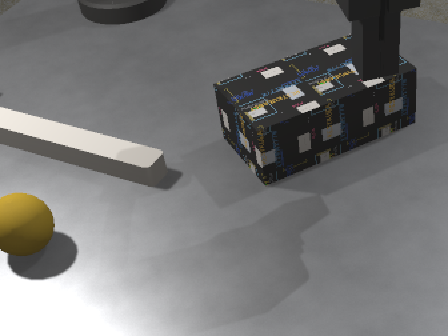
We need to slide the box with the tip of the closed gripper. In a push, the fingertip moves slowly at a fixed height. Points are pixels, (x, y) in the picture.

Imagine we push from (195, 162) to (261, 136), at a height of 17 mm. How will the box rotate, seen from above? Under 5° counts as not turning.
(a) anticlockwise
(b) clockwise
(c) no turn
c

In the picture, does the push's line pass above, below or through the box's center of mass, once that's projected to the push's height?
Through it

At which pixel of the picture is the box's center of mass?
(317, 103)

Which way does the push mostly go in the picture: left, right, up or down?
right
